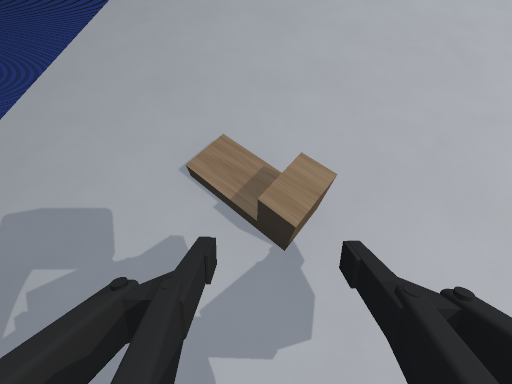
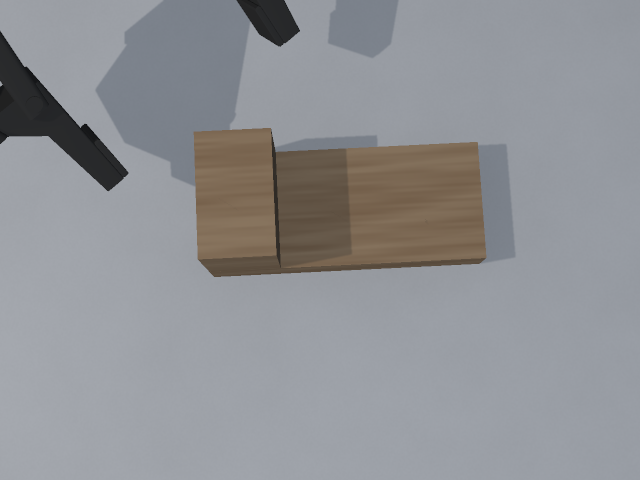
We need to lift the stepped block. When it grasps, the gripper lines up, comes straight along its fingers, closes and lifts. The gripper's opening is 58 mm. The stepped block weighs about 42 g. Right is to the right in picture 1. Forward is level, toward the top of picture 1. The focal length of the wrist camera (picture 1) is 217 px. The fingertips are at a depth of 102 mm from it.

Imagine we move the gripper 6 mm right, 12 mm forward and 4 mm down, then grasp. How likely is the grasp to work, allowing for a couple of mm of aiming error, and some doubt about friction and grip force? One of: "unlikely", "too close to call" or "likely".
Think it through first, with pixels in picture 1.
Open fingertips: (231, 229) and (345, 232)
Their height above the table: 30 mm
Way in: clear.
The fingers overlap it by 10 mm from their tips.
They meet a corner or a slope.
That's too steep for friction to hold.
Answer: unlikely

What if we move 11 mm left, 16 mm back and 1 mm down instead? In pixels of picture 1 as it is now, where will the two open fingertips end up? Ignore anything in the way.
(189, 288) and (322, 292)
